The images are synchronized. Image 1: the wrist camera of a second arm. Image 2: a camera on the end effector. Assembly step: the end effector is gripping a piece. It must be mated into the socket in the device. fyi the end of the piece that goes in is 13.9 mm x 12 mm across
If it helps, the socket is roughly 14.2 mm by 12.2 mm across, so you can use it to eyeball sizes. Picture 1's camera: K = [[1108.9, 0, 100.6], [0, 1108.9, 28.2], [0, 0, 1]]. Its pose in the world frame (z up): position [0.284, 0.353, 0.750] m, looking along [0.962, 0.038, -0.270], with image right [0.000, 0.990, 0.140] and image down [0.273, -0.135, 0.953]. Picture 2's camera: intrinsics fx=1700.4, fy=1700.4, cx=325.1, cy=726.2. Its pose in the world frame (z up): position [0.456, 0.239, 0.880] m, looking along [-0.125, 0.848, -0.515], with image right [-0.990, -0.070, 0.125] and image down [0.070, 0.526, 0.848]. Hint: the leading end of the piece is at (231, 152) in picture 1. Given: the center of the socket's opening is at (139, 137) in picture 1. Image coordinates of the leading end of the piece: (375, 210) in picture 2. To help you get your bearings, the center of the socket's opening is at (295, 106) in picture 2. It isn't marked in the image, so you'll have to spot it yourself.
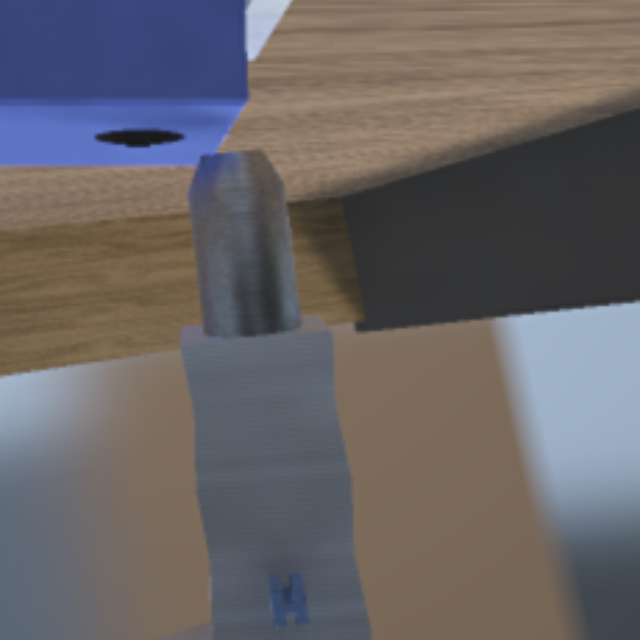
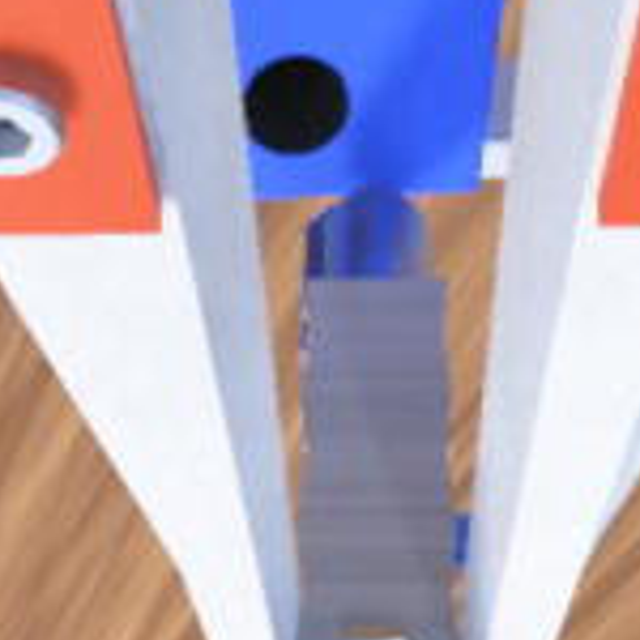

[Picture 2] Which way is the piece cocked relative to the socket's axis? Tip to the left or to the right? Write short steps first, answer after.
Tip at (375, 210)
50 mm back along its center line: (377, 546)
If it were straight, that would be at (452, 509)
The difference has a component of 82.3 px to the left
At about 10.33 px/mm, that's 82.3 / 10.33 = 8.0 mm
Its rear end leans asin(8.0 / 50) = 9° that way, so its tip points to the right
Answer: right

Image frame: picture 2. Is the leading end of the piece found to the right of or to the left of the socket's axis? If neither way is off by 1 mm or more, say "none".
right

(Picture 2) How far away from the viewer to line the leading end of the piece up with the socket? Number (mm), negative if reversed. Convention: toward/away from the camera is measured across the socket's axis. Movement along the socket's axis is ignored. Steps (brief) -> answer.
Picture 2: tip at (375, 210), socket at (295, 106)
Picture 1: tip at (231, 152), socket at (139, 137)
Let g be the gap along the axis, d the offset away from picture 2's camera, and s the offset to the right in picture 2
s ≈ 6.1 mm
In picture 2 it looks 12.9 mm out along the axis: 0.52 g + 0.86 d - 0.03 s = 12.9
In picture 1 it looks 1.9 mm out along the axis: 0.98 g - 0.04 d - 0.17 s = 1.9
Solving: g = 3.5 mm, d = 13.1 mm
Answer: -13.1

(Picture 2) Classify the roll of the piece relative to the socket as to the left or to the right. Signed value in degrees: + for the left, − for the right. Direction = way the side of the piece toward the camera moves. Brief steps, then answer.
Across its tip, its midline runs from (337, 210) to (414, 209)
Matched to the socket, that would run from (337, 208) to (413, 212)
So it's rolled about 5° to the left
Answer: 5

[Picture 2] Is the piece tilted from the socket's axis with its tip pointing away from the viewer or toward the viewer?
toward

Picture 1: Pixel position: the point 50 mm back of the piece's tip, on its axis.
(281, 573)

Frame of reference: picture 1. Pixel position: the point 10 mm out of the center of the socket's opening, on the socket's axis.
(140, 213)

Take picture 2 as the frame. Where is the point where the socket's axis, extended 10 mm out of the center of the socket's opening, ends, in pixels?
(306, 156)

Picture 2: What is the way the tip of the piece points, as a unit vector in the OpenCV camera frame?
[0.01, -0.83, 0.56]

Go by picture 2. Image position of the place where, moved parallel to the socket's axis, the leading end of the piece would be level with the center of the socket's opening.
(371, 193)

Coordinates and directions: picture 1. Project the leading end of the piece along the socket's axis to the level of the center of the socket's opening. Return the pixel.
(230, 124)

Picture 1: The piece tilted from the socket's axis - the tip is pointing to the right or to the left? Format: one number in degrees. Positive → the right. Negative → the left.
-5
